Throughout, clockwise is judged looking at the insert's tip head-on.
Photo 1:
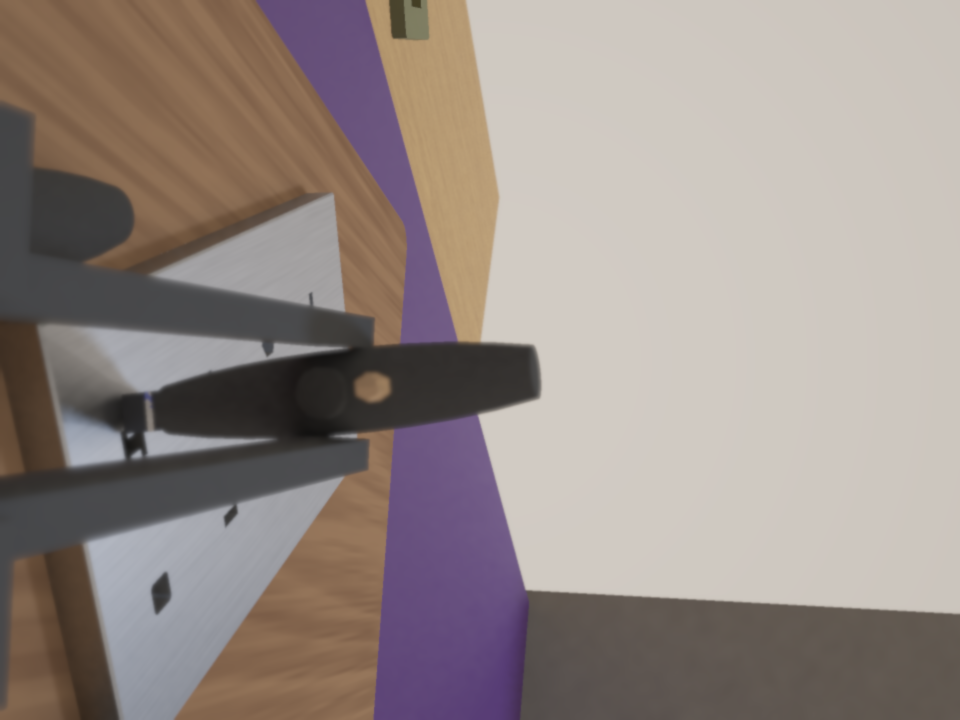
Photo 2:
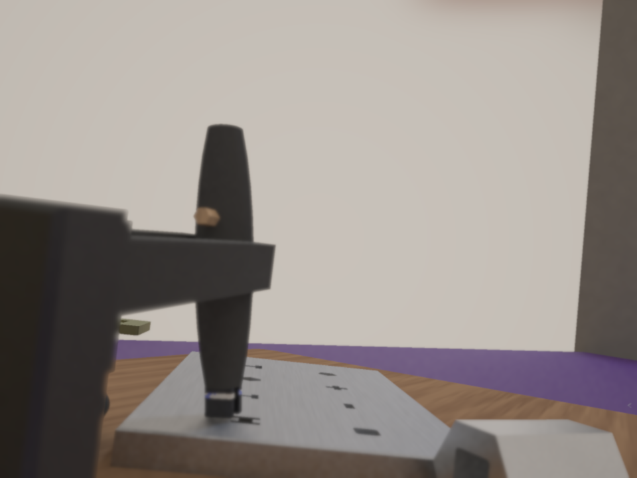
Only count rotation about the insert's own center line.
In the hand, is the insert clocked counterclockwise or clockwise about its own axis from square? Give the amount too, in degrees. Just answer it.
Clockwise, 0.1°
